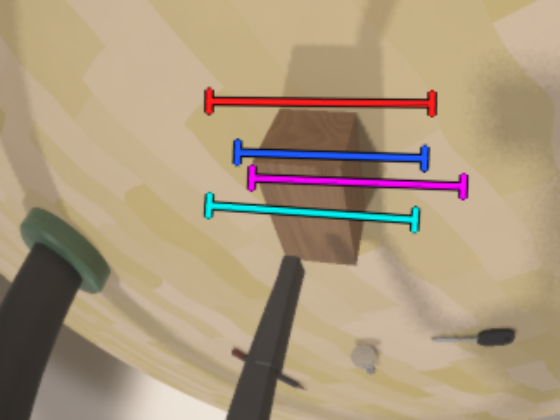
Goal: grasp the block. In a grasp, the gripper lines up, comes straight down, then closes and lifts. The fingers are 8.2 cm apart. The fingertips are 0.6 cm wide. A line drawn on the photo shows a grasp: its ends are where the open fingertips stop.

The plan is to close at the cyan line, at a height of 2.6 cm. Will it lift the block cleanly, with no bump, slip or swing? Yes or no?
Yes
